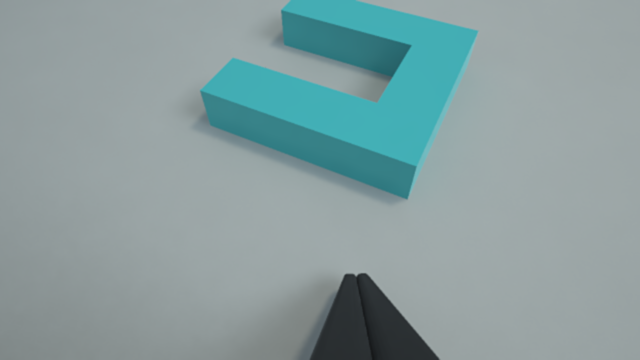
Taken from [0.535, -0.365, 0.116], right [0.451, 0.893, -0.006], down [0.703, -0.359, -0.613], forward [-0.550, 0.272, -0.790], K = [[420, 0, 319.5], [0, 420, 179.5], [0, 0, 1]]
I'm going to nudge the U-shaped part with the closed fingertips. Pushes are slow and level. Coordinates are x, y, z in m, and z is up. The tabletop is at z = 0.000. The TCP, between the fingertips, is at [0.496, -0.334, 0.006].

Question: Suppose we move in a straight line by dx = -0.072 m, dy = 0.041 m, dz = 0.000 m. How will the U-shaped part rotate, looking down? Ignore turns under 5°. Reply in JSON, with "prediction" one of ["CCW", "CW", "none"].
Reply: {"prediction": "none"}

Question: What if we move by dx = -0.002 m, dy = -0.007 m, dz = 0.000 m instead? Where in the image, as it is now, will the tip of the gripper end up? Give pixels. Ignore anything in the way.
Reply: [331, 290]
